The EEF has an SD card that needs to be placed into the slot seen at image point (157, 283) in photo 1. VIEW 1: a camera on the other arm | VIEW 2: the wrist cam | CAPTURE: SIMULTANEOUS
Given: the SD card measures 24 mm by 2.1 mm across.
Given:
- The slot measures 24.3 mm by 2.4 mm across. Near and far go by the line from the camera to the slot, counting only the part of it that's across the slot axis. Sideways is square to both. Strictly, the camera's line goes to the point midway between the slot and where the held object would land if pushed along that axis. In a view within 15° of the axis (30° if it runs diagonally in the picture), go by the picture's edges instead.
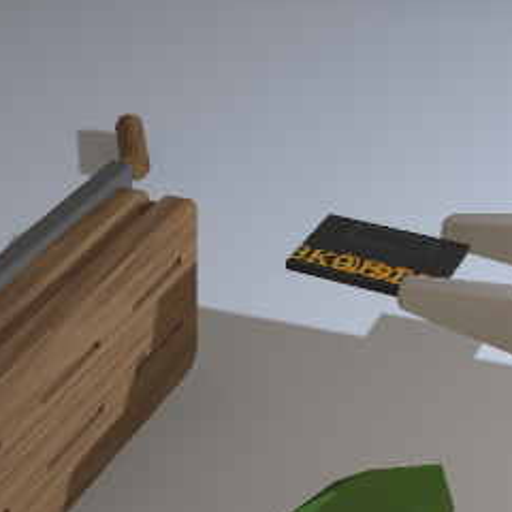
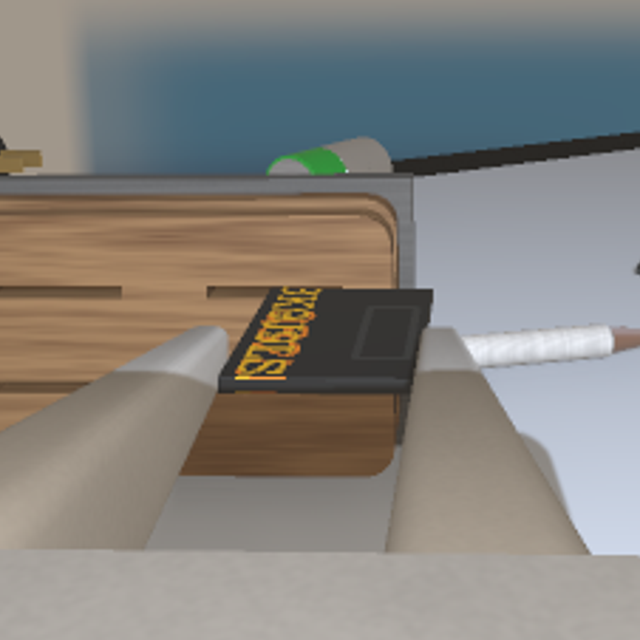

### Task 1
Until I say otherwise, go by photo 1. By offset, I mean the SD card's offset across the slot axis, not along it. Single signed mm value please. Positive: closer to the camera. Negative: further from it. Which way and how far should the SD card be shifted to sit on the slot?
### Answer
10

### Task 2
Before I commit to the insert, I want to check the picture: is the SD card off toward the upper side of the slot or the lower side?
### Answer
It's off toward the upper side in the picture.

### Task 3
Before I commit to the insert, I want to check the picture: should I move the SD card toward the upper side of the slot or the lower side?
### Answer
Move it toward the lower side in the picture.

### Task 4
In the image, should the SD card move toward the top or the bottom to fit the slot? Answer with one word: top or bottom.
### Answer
bottom

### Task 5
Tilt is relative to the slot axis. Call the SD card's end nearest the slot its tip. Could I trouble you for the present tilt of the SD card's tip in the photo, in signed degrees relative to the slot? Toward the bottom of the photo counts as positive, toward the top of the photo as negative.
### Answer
-2.6°
